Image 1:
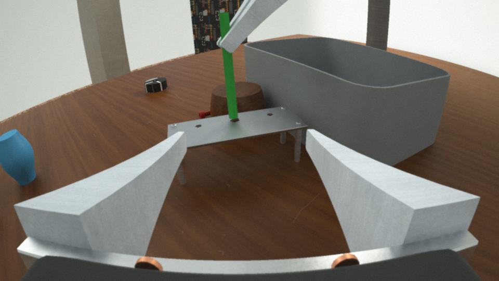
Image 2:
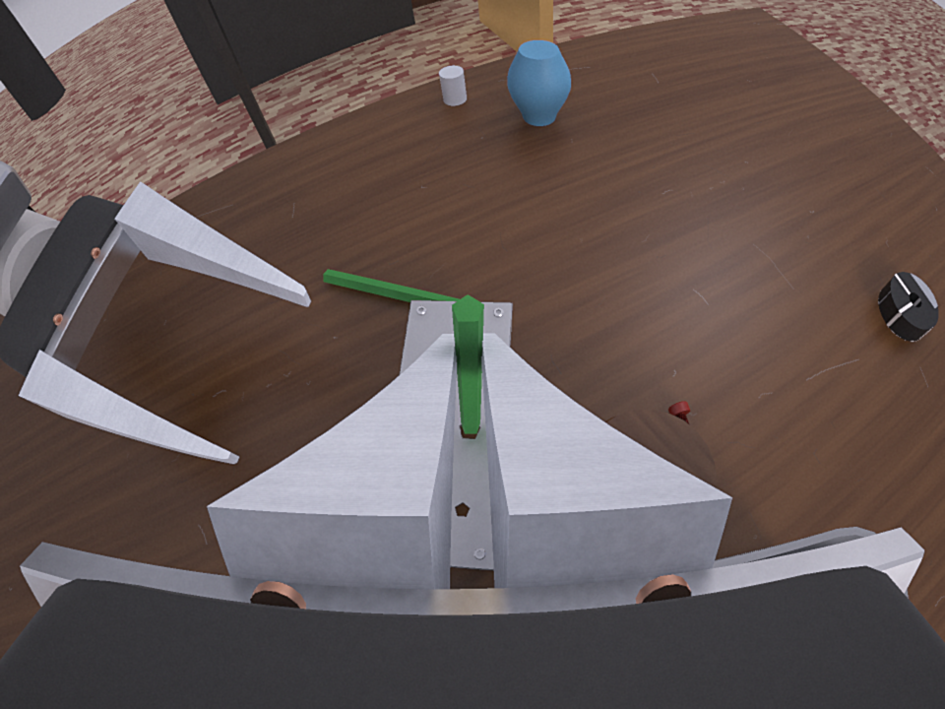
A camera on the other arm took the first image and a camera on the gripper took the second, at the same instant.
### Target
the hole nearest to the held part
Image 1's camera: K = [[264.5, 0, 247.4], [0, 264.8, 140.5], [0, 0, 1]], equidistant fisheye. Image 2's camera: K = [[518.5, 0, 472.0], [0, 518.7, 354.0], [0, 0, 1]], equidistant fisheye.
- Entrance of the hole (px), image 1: (235, 120)
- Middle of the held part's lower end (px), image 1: (233, 117)
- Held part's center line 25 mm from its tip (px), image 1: (230, 87)
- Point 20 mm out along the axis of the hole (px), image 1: (233, 97)
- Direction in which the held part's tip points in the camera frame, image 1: [0.07, 0.90, 0.42]
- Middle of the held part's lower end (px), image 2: (470, 425)
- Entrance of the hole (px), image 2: (469, 429)
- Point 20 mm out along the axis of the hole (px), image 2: (463, 411)
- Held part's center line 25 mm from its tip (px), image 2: (470, 402)
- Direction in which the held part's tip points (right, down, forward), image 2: [0.00, 0.43, 0.90]
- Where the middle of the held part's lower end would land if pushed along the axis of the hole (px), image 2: (471, 427)
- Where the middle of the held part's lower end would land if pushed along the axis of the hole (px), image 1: (233, 119)
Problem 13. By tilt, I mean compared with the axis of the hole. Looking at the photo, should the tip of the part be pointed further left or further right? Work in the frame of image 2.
It should be pointed further right.
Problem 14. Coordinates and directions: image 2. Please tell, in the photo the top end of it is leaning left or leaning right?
right
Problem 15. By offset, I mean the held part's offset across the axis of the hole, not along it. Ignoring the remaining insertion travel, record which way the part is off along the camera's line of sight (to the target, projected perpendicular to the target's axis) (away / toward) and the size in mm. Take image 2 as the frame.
Away, 0.7 mm
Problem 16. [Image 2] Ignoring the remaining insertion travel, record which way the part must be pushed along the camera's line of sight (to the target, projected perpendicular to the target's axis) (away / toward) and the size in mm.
Toward, 0.7 mm
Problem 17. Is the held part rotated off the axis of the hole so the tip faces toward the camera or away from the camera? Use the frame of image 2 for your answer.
Away
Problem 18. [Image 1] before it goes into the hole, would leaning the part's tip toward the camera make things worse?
yes
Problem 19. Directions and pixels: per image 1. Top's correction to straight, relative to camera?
5° toward the camera.
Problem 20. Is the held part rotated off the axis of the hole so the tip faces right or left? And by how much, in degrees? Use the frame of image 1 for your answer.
1° right
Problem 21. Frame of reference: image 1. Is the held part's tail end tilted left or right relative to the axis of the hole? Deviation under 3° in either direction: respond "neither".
neither
